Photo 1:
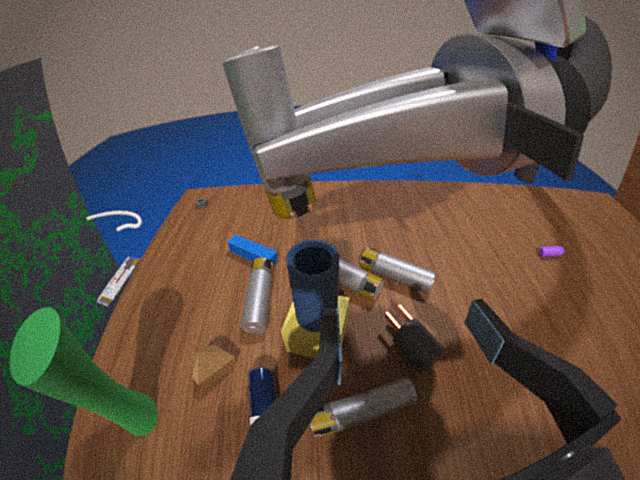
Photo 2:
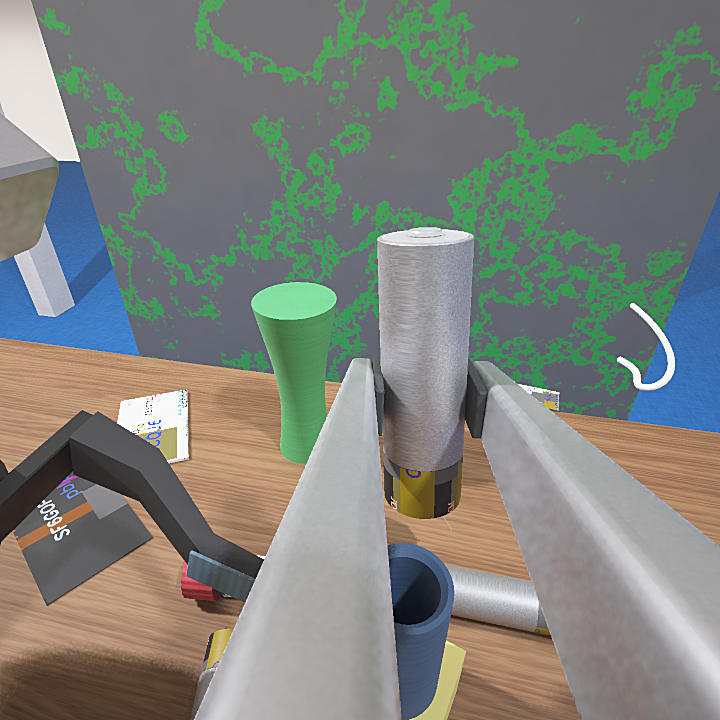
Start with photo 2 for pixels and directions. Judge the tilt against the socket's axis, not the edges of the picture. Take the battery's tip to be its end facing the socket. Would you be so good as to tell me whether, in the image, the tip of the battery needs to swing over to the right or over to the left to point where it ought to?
It needs to swing 4.1° over to the left.

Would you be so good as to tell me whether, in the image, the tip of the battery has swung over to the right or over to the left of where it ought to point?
It has swung 4.1° over to the right.

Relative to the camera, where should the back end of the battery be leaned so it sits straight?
Toward the camera

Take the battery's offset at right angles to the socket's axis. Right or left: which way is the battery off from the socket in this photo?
It's off to the right.

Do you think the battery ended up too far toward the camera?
No

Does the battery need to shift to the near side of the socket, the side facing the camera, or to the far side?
near
